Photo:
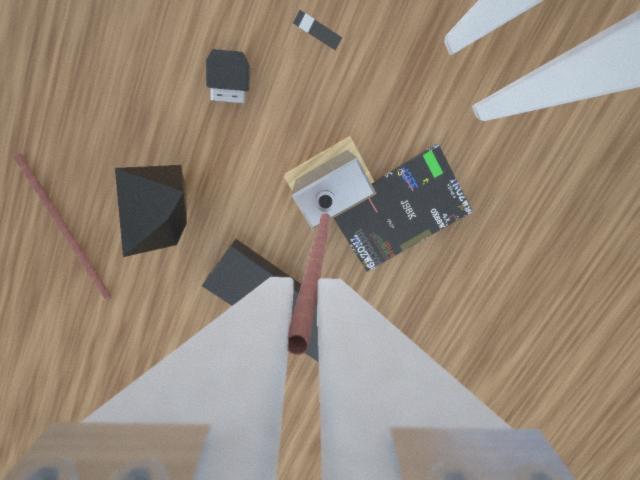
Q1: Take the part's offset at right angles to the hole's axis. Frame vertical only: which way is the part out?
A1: Toward the bottom
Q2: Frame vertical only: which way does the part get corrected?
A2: Toward the top
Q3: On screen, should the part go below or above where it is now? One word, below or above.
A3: above
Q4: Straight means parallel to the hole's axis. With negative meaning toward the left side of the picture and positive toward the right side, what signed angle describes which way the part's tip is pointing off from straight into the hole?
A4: +5°
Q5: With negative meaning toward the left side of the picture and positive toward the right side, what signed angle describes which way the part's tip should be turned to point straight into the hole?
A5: -5°
